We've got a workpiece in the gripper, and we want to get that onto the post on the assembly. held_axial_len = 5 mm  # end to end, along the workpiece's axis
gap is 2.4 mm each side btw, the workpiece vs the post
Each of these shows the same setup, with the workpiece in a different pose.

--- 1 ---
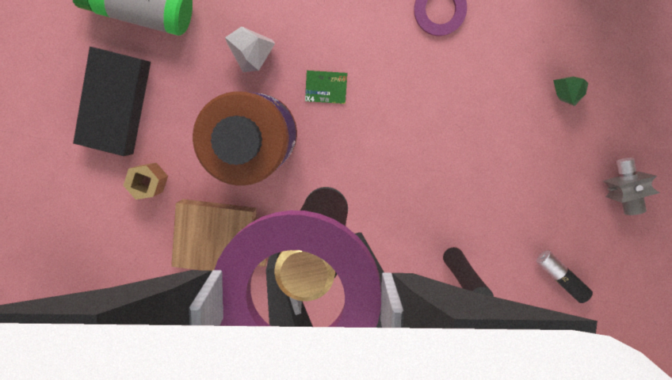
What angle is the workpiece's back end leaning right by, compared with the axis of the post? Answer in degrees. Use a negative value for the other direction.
-1
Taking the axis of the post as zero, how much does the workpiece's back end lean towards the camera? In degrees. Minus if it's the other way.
-2
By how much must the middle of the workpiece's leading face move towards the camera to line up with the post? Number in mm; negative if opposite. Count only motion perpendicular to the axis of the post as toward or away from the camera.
-6
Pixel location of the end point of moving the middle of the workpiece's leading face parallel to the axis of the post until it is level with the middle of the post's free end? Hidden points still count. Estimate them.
[310, 255]
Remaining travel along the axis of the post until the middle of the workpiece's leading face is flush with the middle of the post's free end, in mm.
30 mm

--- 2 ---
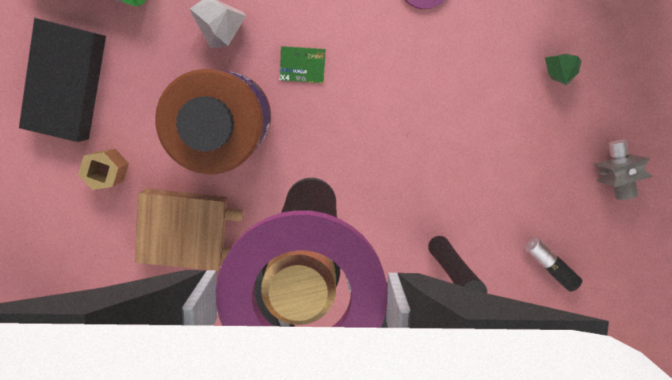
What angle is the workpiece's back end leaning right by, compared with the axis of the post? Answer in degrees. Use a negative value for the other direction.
0
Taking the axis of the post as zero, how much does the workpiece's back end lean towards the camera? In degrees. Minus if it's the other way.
0
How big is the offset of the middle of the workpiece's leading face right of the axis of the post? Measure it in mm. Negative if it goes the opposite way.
1
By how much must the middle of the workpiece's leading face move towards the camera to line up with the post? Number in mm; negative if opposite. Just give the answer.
-1
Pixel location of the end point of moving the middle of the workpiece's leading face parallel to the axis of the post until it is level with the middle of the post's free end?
[302, 290]
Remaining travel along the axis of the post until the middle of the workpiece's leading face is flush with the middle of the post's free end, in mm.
0 mm

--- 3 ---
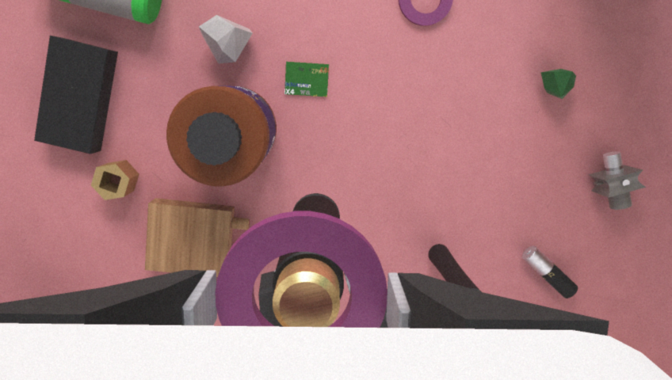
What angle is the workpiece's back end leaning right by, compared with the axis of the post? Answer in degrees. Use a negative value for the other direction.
3
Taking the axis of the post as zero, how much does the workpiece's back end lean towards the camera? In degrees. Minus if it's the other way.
-2
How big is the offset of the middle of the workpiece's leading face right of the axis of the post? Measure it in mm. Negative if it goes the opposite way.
-1
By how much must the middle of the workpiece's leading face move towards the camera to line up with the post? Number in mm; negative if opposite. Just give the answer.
-10
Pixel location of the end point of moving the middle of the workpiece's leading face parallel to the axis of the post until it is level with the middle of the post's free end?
[304, 272]
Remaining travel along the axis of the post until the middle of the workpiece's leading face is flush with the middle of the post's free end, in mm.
12 mm

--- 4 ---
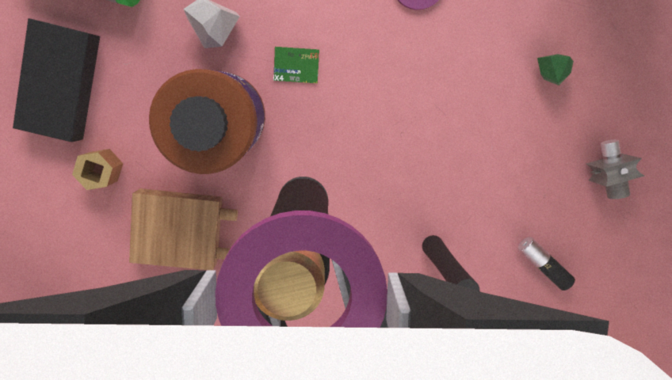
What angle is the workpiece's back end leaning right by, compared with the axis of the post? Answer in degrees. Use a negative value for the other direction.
2
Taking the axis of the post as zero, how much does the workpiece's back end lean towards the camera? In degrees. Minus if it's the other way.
0
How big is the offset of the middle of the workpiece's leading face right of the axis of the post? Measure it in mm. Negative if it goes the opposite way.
4
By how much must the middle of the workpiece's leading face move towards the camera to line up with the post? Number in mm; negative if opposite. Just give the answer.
-1
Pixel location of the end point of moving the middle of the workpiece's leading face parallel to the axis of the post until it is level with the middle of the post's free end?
[302, 287]
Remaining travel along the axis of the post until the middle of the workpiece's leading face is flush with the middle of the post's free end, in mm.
2 mm

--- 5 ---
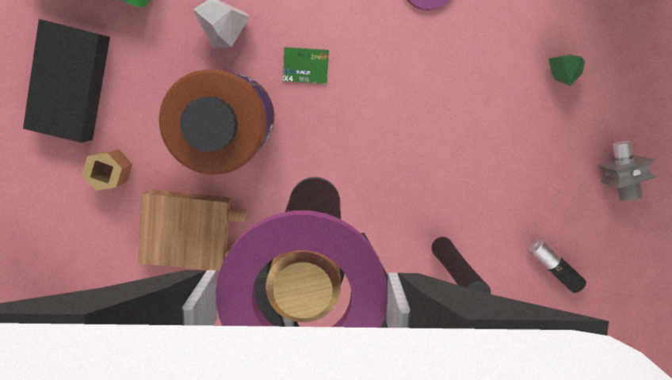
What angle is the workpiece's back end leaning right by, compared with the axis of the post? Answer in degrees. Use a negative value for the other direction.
0
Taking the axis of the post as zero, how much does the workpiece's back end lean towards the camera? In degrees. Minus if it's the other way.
0
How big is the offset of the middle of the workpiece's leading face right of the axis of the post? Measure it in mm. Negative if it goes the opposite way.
0
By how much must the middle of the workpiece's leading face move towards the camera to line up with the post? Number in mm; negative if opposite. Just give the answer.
0
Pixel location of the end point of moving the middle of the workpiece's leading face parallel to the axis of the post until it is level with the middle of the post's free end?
[302, 290]
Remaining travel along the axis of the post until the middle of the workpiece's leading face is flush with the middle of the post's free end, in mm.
0 mm

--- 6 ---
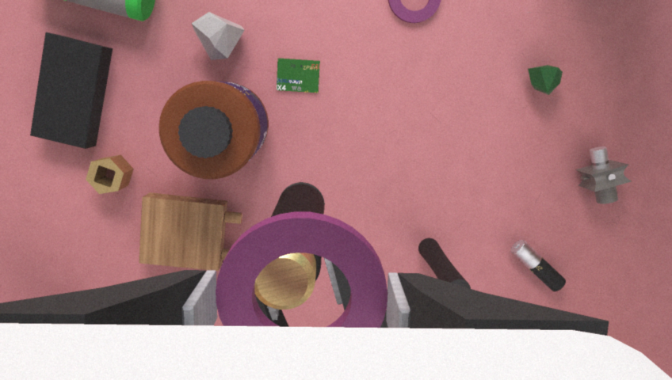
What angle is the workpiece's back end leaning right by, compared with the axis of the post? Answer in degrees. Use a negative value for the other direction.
1
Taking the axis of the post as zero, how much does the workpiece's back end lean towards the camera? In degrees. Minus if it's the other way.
-6
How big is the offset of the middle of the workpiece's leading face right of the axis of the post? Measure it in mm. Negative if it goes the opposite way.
6
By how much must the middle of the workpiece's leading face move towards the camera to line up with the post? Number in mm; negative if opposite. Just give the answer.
-7
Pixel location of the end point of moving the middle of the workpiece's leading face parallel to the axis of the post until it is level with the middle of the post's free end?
[306, 262]
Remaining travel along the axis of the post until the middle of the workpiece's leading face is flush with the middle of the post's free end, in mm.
20 mm

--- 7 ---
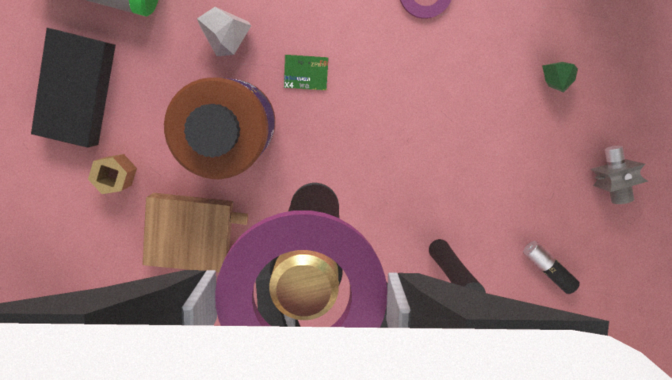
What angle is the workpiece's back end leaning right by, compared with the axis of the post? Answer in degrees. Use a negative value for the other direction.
3
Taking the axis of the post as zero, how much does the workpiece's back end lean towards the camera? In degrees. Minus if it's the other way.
1
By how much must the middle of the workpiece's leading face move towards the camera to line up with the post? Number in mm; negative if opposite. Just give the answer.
-4
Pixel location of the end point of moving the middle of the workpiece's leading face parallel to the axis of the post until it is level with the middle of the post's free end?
[304, 276]
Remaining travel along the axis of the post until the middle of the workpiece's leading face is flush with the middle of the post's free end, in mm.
10 mm

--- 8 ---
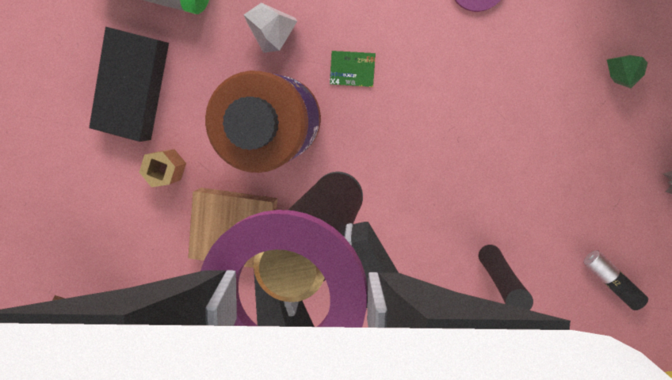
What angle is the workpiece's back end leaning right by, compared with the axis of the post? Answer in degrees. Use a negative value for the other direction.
0
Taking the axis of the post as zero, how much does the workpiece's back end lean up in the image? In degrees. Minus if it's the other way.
0
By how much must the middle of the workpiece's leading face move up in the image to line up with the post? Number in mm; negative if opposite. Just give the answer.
4
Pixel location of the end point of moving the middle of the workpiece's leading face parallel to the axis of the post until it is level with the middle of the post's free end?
[287, 286]
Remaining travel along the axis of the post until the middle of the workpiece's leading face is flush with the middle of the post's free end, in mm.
3 mm
